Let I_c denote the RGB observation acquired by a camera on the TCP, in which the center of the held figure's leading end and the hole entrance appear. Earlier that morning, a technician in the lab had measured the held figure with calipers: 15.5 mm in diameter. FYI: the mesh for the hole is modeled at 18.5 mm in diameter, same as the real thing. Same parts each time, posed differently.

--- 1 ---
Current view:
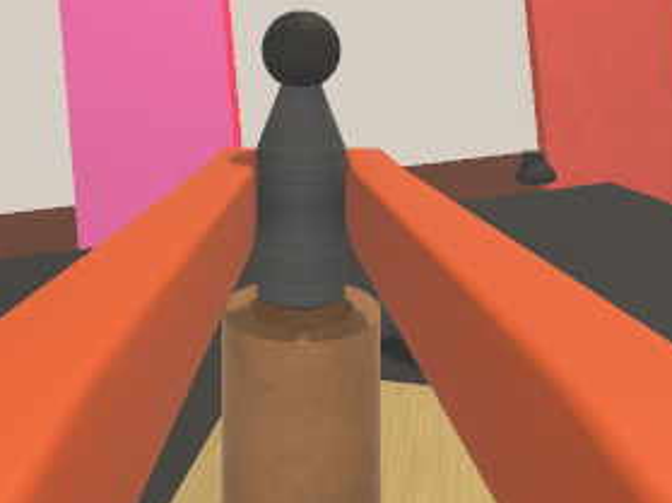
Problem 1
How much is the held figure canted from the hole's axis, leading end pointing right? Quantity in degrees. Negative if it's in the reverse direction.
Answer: 0
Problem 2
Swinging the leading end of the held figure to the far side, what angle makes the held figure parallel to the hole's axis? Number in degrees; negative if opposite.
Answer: 0
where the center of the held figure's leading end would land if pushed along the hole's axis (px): (301, 307)
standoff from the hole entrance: 2.4 mm

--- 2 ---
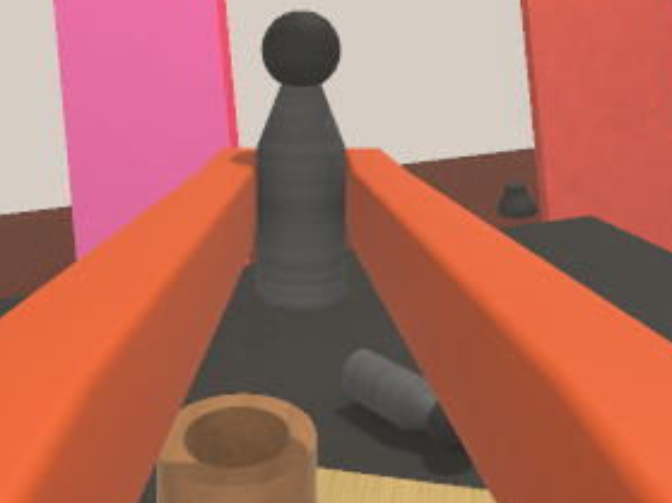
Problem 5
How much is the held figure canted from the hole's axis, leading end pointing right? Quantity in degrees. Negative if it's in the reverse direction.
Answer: 0
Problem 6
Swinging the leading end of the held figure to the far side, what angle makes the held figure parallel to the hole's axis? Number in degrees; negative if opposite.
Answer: 0
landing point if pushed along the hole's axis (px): (302, 431)
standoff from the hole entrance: 24.1 mm
